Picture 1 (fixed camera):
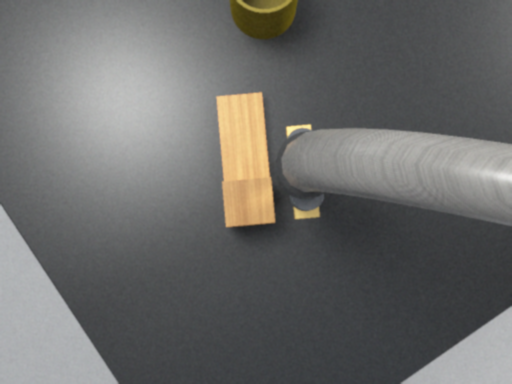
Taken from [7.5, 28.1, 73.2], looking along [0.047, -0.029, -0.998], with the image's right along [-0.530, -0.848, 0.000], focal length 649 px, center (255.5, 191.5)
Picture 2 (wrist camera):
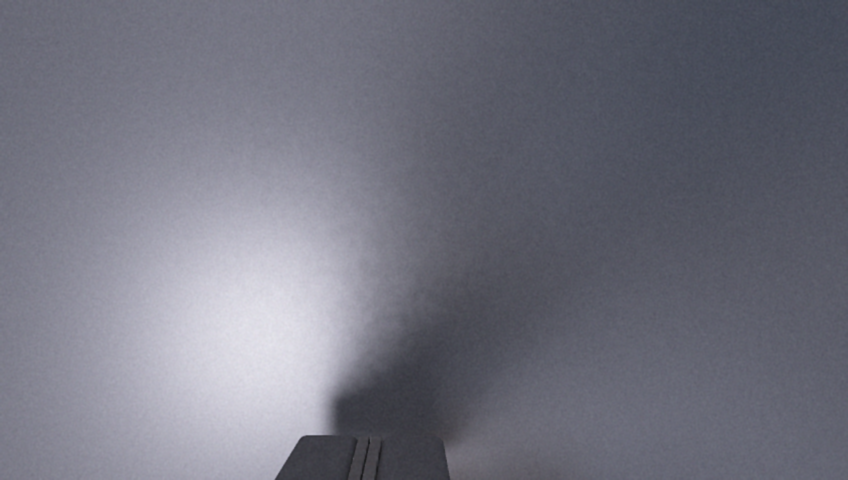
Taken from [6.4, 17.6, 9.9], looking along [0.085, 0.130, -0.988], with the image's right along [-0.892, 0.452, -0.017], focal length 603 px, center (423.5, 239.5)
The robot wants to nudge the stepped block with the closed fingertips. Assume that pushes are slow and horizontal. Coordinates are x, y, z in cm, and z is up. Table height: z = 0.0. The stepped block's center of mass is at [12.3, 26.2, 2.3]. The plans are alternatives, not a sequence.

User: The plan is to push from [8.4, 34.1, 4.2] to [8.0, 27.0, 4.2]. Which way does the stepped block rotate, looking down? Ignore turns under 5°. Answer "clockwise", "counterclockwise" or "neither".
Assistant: counterclockwise

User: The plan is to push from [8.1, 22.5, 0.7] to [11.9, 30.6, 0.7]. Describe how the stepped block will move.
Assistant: It slides, and turns clockwise by about 35° (seen from above).

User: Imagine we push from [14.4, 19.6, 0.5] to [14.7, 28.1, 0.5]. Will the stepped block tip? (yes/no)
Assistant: no

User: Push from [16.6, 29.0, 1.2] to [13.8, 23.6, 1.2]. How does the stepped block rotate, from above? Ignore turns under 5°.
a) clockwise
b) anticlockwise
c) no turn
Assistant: a

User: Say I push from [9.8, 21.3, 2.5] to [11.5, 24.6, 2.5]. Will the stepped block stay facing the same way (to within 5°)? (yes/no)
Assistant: yes

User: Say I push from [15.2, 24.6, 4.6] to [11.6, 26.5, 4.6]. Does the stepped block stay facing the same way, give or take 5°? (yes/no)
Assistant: yes

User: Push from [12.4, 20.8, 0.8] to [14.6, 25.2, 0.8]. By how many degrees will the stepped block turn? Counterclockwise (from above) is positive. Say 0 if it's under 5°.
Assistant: 25

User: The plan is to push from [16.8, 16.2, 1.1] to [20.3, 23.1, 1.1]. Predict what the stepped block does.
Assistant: It slides, and turns counterclockwise by about 20° (seen from above).

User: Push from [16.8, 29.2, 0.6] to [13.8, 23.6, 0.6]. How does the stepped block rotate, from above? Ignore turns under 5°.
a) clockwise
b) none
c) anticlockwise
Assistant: a

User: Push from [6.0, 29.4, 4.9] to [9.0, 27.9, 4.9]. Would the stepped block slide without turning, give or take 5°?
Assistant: Yes.
